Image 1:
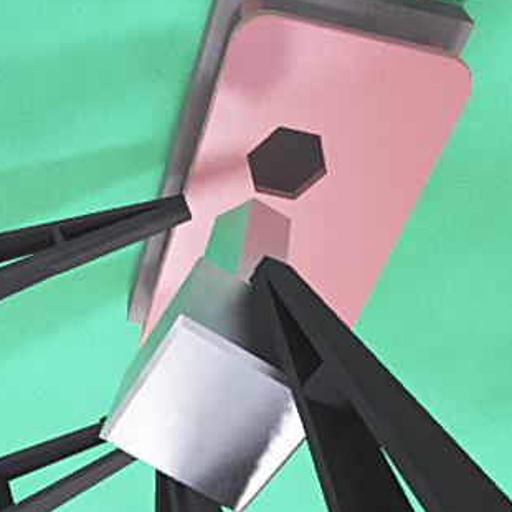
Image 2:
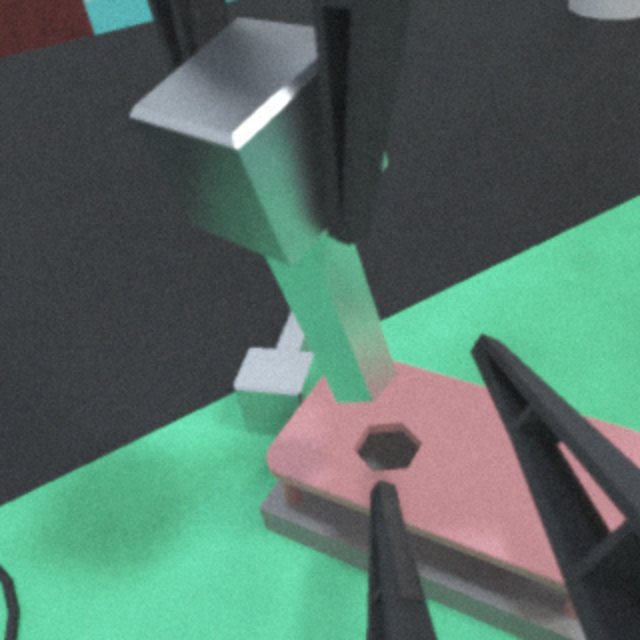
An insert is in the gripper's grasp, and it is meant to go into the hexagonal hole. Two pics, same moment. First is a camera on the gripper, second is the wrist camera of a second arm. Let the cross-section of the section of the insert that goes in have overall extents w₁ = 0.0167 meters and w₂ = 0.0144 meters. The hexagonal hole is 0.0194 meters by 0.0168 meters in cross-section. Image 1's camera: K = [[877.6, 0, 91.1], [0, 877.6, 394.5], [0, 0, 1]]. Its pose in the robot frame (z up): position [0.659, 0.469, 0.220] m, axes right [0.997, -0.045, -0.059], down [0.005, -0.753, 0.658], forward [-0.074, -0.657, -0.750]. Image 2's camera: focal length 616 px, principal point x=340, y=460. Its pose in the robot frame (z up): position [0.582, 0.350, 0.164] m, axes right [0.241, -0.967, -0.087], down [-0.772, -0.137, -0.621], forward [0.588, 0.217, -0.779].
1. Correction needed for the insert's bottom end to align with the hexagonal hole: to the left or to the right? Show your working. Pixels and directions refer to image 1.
Tip at x=252, y=238, hexagonal hole at x=287, y=164
Gap along the axis ≈ 36.9 mm
Pushed straight in, it lands at x=239, y=153
Its miss has a component of 44.6 px to the left
Scale that way ≈ 4.51 px/mm
Offset = 44.6 / 4.51 = 9.9 mm
So: right
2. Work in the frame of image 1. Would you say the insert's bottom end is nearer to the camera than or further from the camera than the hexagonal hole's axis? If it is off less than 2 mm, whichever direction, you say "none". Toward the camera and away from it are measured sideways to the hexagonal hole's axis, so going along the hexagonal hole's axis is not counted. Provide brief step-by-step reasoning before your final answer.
Image 1: tip at x=252, y=238, hexagonal hole at x=287, y=164
Image 2: tip at x=360, y=375, hexagonal hole at x=387, y=446
Let g be the gap along the axis, d the offset away from image 1's camera, and s the offset to the right in image 1
s ≈ -9.9 mm
In image 1 it looks 11.8 mm out along the axis: 0.46 g + 0.88 d + 0.04 s = 11.8
In image 2 it looks 15.9 mm out along the axis: 0.64 g + 0.02 d + 0.77 s = 15.9
Solving: g = 36.9 mm, d = -5.4 mm
So: nearer
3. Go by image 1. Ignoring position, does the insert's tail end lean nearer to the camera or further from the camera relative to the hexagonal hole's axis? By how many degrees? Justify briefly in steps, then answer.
If it were straight, the insert would be seen about 32° from end-on
It's seen about 22° from end-on
Its tail end leans 32 - 22 = 10° nearer to the camera, so its tip points further from the camera
So: nearer, 10 degrees
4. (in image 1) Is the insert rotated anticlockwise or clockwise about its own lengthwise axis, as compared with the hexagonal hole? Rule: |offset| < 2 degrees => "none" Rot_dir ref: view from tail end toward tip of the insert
clockwise
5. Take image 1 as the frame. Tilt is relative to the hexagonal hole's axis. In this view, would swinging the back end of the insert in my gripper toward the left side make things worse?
Yes
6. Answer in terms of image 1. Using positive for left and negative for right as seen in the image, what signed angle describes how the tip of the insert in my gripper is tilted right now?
-7°
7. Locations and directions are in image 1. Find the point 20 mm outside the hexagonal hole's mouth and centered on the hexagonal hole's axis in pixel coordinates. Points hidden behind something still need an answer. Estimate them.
x=297, y=207
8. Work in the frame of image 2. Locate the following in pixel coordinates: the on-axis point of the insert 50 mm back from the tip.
x=280, y=179
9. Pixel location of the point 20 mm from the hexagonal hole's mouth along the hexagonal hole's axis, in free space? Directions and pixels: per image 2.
x=385, y=395
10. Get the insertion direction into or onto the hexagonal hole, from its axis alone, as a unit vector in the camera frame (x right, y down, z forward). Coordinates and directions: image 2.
[0.09, 0.62, 0.78]
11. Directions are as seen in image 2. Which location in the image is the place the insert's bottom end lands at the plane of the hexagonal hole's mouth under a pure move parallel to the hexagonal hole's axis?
x=368, y=475
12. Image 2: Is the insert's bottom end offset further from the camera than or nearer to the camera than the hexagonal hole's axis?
nearer
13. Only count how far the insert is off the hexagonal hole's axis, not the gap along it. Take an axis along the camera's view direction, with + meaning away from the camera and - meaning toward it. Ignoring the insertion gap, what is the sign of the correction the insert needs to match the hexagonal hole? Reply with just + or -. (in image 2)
+
